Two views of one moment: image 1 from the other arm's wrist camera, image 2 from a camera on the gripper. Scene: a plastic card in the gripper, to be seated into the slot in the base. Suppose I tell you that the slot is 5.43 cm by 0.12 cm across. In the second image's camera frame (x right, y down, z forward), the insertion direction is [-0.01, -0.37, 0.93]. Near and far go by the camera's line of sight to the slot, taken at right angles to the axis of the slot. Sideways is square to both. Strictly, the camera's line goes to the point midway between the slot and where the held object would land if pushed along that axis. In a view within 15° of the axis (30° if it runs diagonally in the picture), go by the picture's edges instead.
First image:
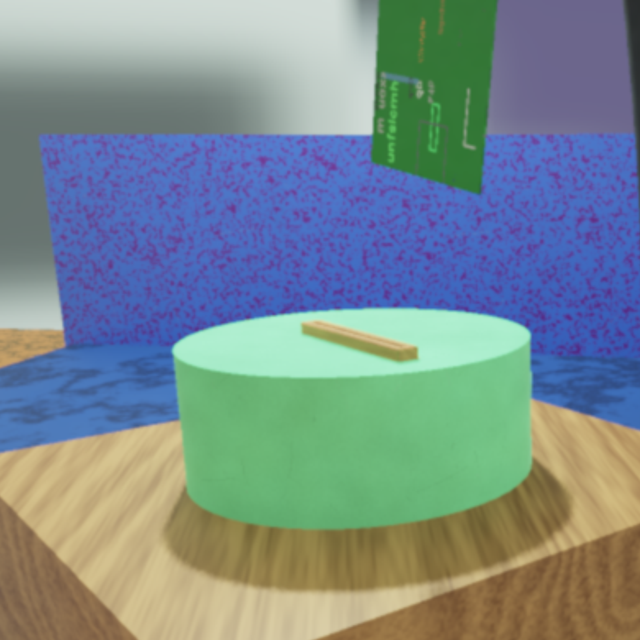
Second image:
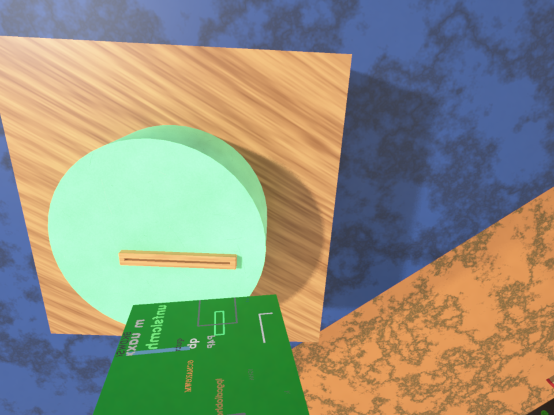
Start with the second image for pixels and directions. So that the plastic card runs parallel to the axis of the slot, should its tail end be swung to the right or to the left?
Left
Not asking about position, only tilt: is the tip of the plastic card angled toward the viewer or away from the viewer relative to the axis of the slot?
Away
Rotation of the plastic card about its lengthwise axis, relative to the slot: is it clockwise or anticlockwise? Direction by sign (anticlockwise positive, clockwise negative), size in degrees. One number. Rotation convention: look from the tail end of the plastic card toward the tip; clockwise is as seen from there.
2
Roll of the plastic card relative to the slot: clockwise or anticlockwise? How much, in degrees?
Anticlockwise, 2°
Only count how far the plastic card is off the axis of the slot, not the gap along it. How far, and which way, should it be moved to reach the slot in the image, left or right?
18.0 mm left
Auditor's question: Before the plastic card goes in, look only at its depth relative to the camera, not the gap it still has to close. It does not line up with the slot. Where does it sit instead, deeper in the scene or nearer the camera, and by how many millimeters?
Nearer the camera, 18.9 mm
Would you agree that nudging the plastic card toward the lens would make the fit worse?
Yes
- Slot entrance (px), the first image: (355, 333)
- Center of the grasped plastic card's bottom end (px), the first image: (422, 177)
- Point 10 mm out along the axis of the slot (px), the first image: (354, 301)
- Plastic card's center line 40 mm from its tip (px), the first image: (432, 33)
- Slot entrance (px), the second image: (177, 261)
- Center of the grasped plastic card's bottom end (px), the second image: (206, 300)
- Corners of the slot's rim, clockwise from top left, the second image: (126, 258), (228, 262), (228, 264), (127, 260)
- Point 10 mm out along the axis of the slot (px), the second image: (172, 271)
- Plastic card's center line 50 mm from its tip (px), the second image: (201, 411)
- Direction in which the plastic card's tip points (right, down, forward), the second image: [-0.15, -0.35, 0.92]
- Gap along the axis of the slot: 0.0479 m
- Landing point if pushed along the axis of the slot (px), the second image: (222, 244)
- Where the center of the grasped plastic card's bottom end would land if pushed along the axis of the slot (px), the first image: (428, 339)
